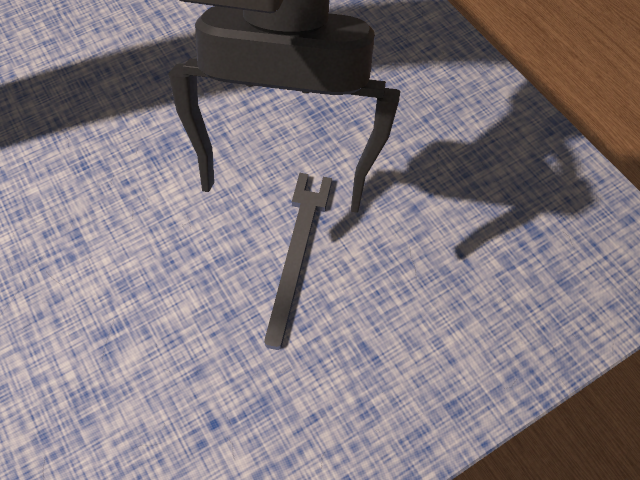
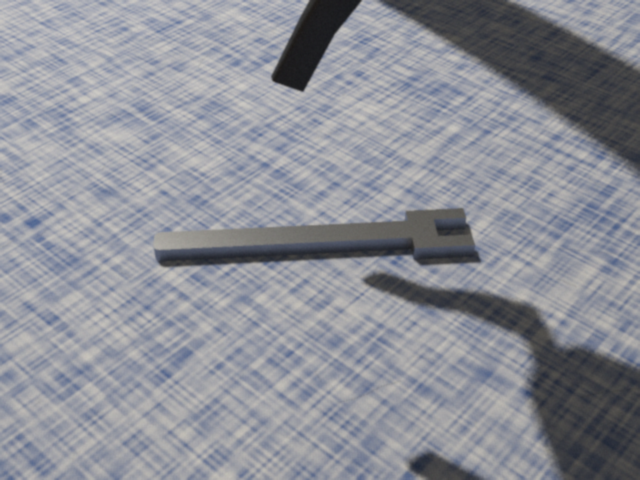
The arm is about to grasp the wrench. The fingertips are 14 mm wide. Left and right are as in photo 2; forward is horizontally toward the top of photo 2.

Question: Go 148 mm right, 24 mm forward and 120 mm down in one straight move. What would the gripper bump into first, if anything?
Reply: Nothing
